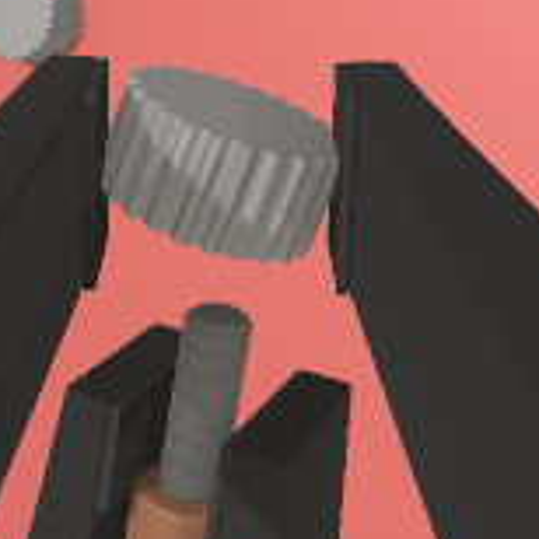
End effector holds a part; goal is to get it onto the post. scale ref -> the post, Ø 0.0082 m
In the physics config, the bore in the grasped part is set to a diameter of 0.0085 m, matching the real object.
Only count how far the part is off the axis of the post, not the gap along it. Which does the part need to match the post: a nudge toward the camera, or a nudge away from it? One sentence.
It needs a nudge toward the camera.

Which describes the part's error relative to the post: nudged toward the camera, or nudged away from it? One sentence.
It's nudged away from the camera.

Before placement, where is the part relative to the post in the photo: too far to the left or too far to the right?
It's too far to the left.

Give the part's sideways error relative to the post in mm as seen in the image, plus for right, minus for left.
-4 mm

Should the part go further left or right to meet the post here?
right

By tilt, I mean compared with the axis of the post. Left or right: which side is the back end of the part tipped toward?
Right

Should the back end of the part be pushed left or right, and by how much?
Left, 12°
